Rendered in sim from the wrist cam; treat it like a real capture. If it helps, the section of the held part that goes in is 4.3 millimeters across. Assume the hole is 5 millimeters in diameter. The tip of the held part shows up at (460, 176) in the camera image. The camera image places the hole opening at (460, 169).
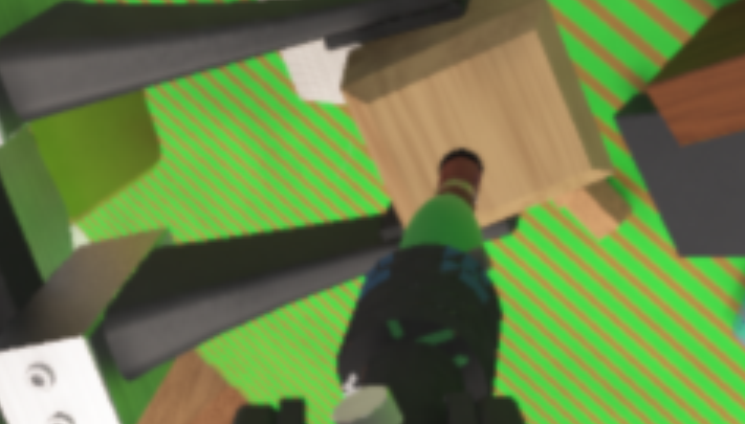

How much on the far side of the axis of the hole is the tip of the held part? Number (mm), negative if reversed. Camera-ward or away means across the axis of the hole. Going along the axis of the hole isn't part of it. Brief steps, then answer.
Tip at (460, 176), hole at (460, 169)
Gap along the axis ≈ 12.0 mm
Pushed straight in, it lands at (456, 144)
Its miss has a component of 25.3 px to the near side
Scale that way ≈ 8.23 px/mm
Offset = 25.3 / 8.23 = 3.1 mm
Answer: -3.1
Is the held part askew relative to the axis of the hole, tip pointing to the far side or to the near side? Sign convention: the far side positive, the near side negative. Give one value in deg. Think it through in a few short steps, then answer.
Tip at (460, 176)
30 mm back along its center line: (432, 297)
If it were straight, that would be at (474, 285)
The difference has a component of 8.5 px to the far side
At about 10.88 px/mm, that's 8.5 / 10.88 = 0.8 mm
Its rear end leans asin(0.8 / 30) = 2° that way, so its tip points to the near side
Answer: -2
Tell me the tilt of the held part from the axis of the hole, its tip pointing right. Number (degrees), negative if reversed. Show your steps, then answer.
Tip at (460, 176)
30 mm back along its center line: (432, 297)
If it were straight, that would be at (474, 285)
The difference has a component of 43.4 px left
At about 11.94 px/mm, that's 43.4 / 11.94 = 3.6 mm
Its rear end leans asin(3.6 / 30) = 7° that way, so its tip points right
Answer: 7
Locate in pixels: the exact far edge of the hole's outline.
(463, 189)
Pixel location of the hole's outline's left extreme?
(439, 172)
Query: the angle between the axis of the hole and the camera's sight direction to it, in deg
18°
